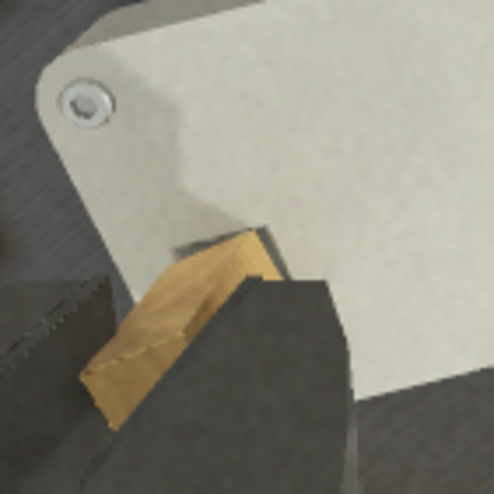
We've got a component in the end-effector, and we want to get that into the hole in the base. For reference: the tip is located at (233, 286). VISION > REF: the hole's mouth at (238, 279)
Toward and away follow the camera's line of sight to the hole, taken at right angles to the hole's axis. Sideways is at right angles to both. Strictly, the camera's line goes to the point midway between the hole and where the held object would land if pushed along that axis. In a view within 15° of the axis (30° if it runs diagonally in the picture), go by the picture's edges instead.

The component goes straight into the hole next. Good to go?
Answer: Not yet. Tilt the component's rear end 10.7° farther from the camera, pivoting on its tip. Twist it 7.4° clockwise, as seen from its rear end. Then guide it straight in.
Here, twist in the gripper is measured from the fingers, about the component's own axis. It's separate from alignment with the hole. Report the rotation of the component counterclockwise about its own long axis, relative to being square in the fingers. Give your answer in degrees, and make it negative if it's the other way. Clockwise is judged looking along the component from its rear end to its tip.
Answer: +23.3
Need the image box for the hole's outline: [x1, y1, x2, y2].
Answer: [174, 228, 301, 329]
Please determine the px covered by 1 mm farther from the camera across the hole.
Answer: 8.0
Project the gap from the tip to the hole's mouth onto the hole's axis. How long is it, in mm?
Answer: 2 mm
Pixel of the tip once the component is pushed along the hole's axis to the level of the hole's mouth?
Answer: (238, 278)
